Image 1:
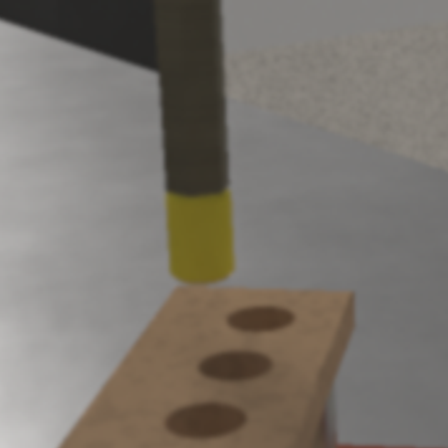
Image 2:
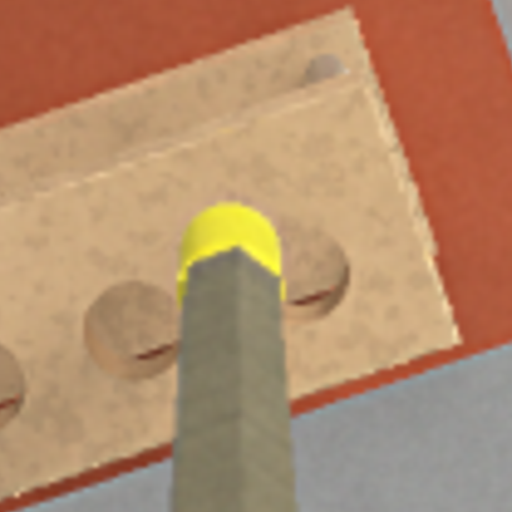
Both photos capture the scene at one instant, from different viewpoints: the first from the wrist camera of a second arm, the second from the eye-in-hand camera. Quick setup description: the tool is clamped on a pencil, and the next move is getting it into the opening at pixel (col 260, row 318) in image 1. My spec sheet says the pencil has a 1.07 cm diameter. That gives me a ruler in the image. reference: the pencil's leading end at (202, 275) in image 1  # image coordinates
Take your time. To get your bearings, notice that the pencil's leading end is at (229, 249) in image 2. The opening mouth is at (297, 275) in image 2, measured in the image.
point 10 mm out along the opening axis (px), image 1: (258, 262)
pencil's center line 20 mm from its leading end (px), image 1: (196, 157)
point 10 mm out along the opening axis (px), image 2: (299, 305)
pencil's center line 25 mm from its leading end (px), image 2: (230, 329)
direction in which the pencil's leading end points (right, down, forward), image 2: [-0.02, -0.16, 0.99]
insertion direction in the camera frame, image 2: [-0.01, -0.17, 0.99]
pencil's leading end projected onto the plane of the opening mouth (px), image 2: (230, 222)
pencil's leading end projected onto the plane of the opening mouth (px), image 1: (205, 328)

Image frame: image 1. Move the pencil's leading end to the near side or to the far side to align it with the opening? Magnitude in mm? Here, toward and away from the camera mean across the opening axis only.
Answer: 2.9 mm to the far side

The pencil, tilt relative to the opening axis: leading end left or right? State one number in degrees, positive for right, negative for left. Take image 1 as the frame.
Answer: -0.1

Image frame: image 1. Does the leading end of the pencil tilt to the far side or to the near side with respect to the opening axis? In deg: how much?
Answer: 0.7° to the near side

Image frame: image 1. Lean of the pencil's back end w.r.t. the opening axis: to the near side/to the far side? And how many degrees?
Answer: 0.7° to the far side
